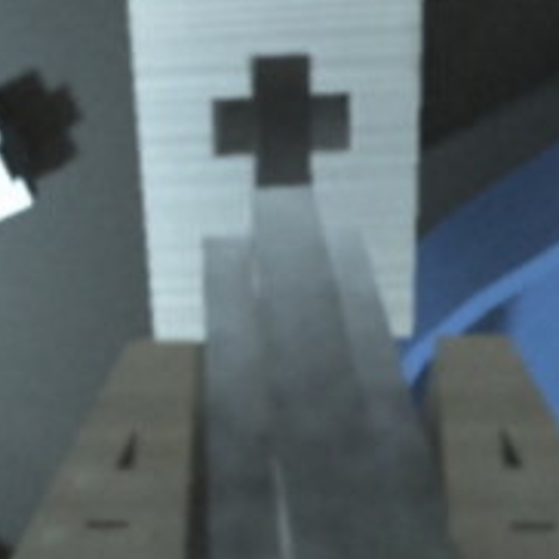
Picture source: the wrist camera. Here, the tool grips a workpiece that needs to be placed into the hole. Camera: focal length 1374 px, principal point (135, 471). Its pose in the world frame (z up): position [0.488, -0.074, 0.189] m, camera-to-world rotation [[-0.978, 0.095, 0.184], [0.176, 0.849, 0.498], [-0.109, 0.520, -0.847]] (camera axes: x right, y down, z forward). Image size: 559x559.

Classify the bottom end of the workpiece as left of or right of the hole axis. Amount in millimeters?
right, 0.6 mm
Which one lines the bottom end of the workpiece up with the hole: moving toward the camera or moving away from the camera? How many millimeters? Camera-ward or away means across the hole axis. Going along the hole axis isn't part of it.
toward, 4.1 mm
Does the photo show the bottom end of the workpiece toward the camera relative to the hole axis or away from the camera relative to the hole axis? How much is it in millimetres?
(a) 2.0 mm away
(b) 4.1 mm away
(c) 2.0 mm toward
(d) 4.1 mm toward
b
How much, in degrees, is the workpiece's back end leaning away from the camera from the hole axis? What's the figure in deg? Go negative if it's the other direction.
-1
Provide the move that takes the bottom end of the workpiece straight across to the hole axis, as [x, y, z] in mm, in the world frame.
[-0.1, -4.2, 0.0]
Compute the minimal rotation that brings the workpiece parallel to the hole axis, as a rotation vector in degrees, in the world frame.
[0, 5, 0]
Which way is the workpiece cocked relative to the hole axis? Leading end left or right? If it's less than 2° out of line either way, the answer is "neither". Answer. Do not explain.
left
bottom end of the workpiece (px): (281, 262)
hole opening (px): (282, 125)
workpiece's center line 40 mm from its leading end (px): (321, 514)
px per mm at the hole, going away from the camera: 10.0
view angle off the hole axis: 17°
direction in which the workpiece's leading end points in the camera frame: [0.03, -0.50, 0.86]
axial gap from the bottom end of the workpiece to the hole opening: 24.6 mm
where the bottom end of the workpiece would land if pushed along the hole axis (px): (285, 166)
